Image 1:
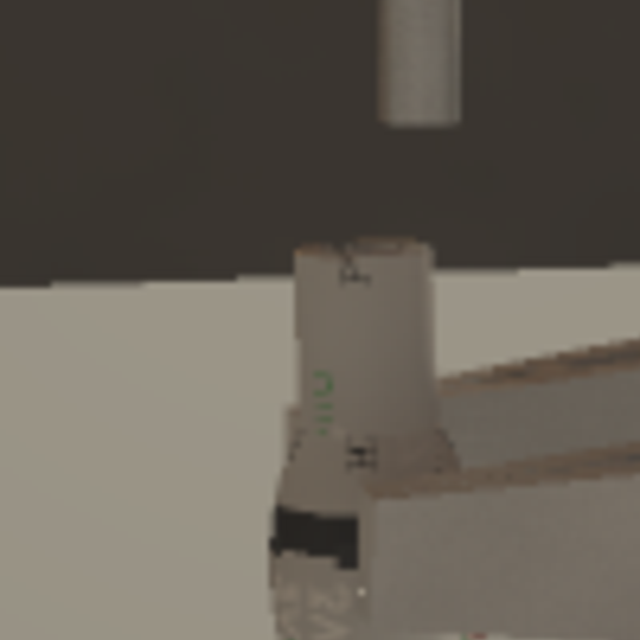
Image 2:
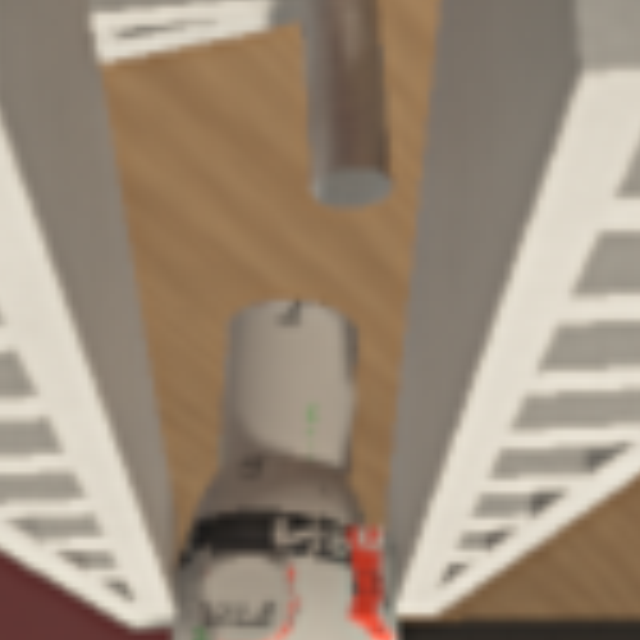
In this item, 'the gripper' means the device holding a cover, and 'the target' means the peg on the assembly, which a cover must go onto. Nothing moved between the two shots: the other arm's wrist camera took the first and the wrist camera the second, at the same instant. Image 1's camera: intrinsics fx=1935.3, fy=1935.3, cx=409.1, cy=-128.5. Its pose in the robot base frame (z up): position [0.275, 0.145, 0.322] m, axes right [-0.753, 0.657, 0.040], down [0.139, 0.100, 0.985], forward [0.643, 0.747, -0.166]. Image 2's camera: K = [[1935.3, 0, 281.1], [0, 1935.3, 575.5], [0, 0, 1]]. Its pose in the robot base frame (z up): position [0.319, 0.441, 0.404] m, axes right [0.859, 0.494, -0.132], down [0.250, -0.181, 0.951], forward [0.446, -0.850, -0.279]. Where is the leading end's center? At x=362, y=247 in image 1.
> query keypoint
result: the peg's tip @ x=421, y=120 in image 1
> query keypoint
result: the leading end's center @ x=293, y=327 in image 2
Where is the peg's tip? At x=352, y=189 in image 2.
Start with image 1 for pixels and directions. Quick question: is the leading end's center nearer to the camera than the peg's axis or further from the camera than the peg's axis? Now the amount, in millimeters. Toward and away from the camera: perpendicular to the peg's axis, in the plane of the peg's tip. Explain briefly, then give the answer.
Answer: Image 1: leading end at x=362, y=247, peg at x=421, y=120
Image 2: leading end at x=293, y=327, peg at x=352, y=189
Let g be the gap along the axis, d the offset away from image 1's camera, and s the offset to the right in image 1
s ≈ -5.6 mm
In image 1 it looks 11.9 mm out along the axis: 0.99 g - 0.14 d = 11.9
In image 2 it looks -6.8 mm across the axis (right is positive): 0.97 d - 0.25 s = -6.8
Solving: g = 10.8 mm, d = -8.5 mm
=> Nearer, 8.5 mm
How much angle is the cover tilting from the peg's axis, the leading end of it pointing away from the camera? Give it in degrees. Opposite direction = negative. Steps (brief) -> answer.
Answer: Leading end at x=362, y=247
20 mm back along its center line: x=370, y=464
If it were straight, that would be at x=362, y=459
The difference has a component of 7.3 px nearer to the camera
At about 3.37 px/mm, that's 7.3 / 3.37 = 2.2 mm
Its back end leans asin(2.2 / 20) = 6° that way, so its leading end points further from the camera
=> 6
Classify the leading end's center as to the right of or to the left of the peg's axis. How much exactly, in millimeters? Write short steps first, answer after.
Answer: Leading end at x=362, y=247, peg at x=421, y=120
Gap along the axis ≈ 10.8 mm
Pushed straight on, it lands at x=363, y=132
Its miss has a component of 57.7 px to the left
Scale that way ≈ 10.39 px/mm
Offset = 57.7 / 10.39 = 5.6 mm
=> Left, 5.6 mm
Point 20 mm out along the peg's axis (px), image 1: x=420, y=322
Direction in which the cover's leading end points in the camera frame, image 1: [-0.04, -0.99, 0.10]
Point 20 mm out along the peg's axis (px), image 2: x=365, y=377
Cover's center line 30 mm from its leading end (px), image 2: x=273, y=614
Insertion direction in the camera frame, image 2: [-0.05, -0.95, 0.30]
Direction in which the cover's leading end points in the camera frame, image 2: [0.07, -0.95, 0.30]
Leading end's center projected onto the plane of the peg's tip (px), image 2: x=287, y=230
